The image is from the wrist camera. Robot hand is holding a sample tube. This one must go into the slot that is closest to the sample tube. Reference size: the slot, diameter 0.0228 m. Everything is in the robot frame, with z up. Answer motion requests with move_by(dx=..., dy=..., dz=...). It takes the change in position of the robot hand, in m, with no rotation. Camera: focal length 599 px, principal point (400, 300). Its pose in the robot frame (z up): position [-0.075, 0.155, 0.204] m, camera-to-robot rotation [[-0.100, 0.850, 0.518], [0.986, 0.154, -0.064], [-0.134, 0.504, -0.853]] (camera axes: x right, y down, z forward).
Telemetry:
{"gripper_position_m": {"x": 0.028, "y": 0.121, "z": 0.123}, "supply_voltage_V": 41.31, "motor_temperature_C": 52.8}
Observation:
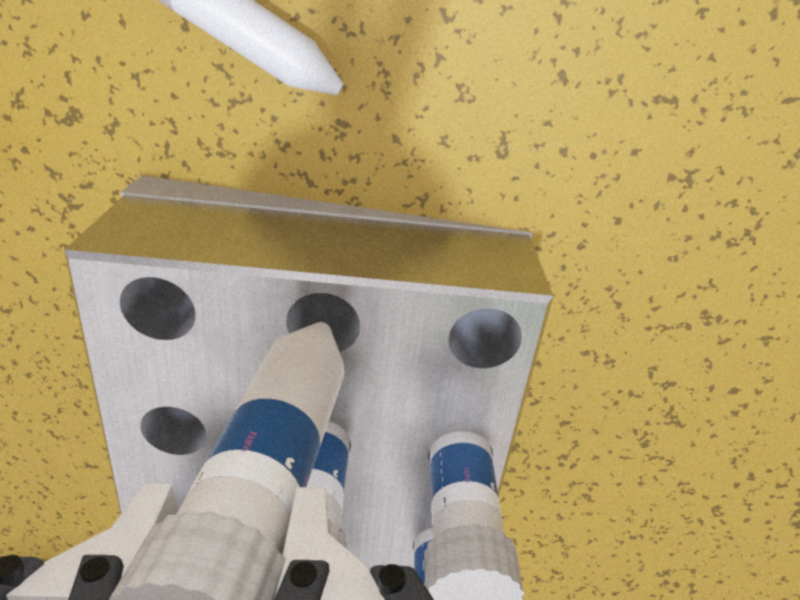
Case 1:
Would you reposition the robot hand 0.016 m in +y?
move_by(dx=0.000, dy=0.016, dz=0.000)

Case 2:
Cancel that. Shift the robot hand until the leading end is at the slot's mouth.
move_by(dx=0.000, dy=0.000, dz=-0.002)
